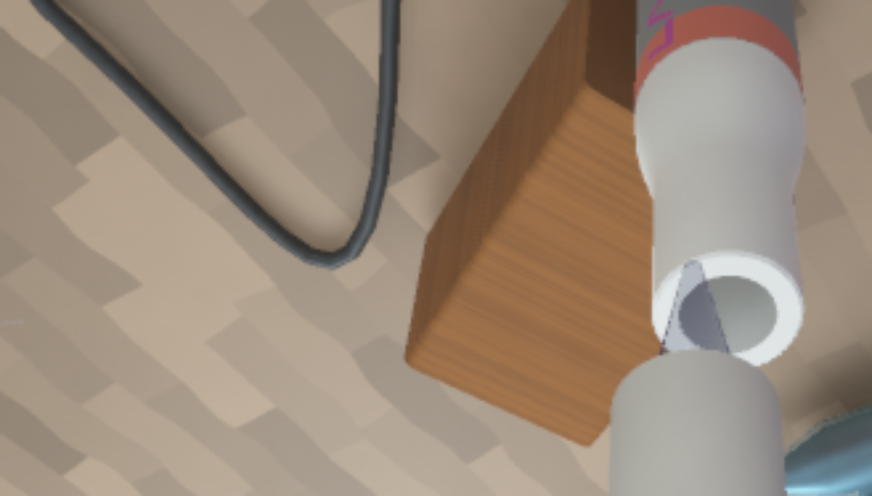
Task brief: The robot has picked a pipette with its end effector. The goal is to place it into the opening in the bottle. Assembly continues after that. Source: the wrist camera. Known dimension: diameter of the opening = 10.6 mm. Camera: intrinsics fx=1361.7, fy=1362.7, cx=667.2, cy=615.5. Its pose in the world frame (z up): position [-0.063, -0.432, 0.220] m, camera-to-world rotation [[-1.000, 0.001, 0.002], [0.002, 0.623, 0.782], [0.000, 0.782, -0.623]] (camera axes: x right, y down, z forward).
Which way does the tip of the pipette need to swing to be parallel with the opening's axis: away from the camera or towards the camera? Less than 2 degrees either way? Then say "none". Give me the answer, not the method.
none
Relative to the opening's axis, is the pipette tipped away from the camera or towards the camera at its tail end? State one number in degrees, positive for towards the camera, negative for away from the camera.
-1
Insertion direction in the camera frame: [0.00, -0.78, 0.62]
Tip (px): (693, 267)
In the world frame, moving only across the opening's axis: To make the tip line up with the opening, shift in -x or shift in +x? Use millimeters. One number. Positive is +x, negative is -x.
-3.9
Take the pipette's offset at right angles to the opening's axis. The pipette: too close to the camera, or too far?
Too close
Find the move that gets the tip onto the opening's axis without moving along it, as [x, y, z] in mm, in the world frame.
[-3.9, 10.7, 0.0]
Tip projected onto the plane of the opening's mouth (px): (692, 232)
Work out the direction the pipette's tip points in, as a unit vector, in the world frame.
[0.00, -0.02, -1.00]
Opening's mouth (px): (727, 316)
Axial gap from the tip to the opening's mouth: 5.7 mm
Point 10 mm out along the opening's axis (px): (730, 378)
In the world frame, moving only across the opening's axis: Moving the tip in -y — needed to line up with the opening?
No
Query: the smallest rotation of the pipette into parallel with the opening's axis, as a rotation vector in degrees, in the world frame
[1, 0, 0]
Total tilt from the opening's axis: 1 degree
